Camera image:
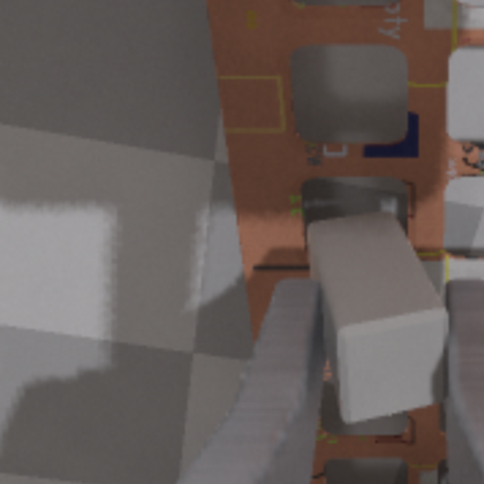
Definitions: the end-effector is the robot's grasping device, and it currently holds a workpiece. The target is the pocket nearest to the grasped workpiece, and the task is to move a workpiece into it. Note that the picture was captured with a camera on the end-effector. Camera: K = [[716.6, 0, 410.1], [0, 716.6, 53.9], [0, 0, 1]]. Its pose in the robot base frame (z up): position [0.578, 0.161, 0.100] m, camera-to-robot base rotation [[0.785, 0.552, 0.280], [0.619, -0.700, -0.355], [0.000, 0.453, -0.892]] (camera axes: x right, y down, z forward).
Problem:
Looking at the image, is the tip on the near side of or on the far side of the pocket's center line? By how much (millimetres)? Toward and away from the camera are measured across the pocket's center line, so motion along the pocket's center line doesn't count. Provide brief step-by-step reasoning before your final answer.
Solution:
Tip at [352, 252], pocket at [354, 223]
Gap along the axis ≈ 3.2 mm
Pushed straight in, it lands at [353, 239]
Its miss has a component of 15.9 px to the far side
Scale that way ≈ 4.78 px/mm
Offset = 15.9 / 4.78 = 3.3 mm
Answer: far side, 3.3 mm
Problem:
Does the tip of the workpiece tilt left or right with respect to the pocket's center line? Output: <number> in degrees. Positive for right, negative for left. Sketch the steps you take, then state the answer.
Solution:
Tip at [352, 252]
20 mm back along its center line: [381, 328]
If it were straight, that would be at [341, 356]
The difference has a component of 36.2 px right
At about 7.43 px/mm, that's 36.2 / 7.43 = 4.9 mm
Its rear end leans asin(4.9 / 20) = 14° that way, so its tip points left
Answer: -14
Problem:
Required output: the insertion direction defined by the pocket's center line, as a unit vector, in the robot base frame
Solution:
[0.00, 0.00, -1.00]
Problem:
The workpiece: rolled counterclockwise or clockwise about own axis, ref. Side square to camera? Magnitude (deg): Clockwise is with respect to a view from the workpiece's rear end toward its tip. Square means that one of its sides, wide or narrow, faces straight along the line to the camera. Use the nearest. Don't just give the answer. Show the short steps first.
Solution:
Across its tip, its midline runs from [314, 259] to [389, 246]
Square to the camera, that would run from [316, 267] to [387, 237]
So it's rolled about 15° clockwise
Answer: clockwise, 15°
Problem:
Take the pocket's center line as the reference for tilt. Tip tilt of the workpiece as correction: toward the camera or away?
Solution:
As correction, the tip should be tilted 13° toward the camera.
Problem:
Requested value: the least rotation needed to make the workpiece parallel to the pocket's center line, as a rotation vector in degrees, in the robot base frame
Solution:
[19, -5, 0]
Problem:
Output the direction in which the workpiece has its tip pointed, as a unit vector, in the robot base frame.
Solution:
[-0.09, -0.32, -0.94]
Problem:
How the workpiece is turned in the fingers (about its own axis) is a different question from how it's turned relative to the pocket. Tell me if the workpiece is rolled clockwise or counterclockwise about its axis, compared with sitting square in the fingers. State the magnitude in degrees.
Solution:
counterclockwise, 2°
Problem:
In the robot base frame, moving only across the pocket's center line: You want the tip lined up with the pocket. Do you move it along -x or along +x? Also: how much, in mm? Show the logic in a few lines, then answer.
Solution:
Move right ≈ -0.1 mm, along [0.85, 0.52, 0.00]
Move to the far side ≈ -3.3 mm, along [0.52, -0.85, 0.00]
x: -0.1 × 0.85 + -3.3 × 0.52 = -1.8 mm
Answer: -x, 1.8 mm
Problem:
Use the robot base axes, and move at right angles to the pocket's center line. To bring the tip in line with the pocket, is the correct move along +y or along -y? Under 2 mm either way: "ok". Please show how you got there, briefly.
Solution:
Move right ≈ -0.1 mm, along [0.85, 0.52, 0.00]
Move to the far side ≈ -3.3 mm, along [0.52, -0.85, 0.00]
y: -0.1 × 0.52 + -3.3 × -0.85 = 2.8 mm
Answer: +y
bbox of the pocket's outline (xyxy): [298, 180, 407, 263]
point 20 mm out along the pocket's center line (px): [344, 319]
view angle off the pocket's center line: 40°
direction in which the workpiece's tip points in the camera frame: [-0.27, -0.25, 0.93]
